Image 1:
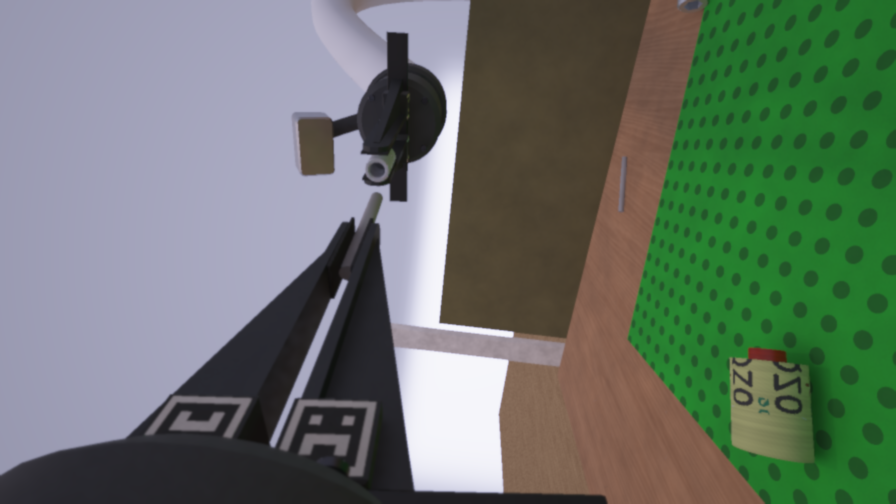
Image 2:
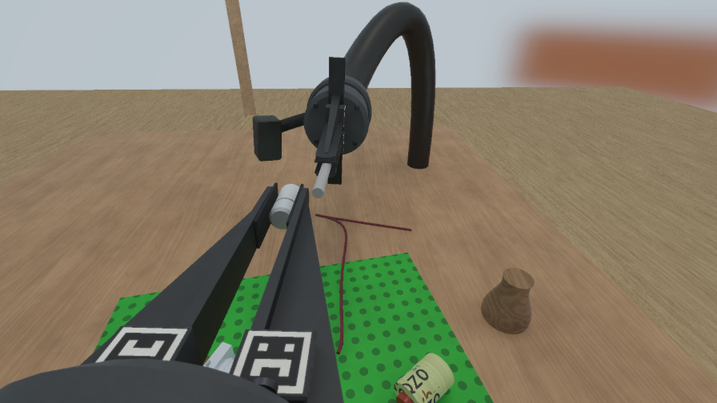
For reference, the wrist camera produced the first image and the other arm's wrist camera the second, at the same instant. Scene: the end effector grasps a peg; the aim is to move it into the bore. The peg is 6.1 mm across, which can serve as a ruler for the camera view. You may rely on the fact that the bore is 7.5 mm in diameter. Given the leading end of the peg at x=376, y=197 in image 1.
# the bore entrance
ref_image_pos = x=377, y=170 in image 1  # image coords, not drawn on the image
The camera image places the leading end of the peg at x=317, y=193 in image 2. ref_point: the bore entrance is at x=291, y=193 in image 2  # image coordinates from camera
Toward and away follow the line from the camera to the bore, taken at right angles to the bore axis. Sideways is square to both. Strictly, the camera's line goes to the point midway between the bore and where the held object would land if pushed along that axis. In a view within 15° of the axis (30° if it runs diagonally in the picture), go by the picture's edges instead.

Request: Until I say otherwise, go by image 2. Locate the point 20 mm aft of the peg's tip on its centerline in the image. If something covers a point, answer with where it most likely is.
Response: x=322, y=178
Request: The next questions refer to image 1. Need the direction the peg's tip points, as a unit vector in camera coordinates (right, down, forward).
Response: [-0.01, -0.50, 0.87]
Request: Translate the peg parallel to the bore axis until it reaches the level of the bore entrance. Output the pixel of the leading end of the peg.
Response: x=377, y=196
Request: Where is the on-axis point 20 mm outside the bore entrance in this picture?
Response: x=370, y=183
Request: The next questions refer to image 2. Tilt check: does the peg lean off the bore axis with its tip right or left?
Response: Left
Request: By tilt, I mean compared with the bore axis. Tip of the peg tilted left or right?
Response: Left
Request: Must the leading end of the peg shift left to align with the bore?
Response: Yes
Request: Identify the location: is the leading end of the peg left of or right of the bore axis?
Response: Right
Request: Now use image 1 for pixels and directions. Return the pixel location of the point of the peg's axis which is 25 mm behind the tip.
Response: x=368, y=219
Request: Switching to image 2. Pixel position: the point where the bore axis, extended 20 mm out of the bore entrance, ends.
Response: x=298, y=179
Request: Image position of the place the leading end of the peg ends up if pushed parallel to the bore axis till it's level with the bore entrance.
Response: x=317, y=194
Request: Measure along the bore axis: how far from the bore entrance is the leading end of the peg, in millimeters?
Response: 1.3 mm
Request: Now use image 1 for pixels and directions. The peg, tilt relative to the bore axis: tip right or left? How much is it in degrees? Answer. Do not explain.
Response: 1° left
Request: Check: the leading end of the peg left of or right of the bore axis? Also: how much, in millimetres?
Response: 5.4 mm right
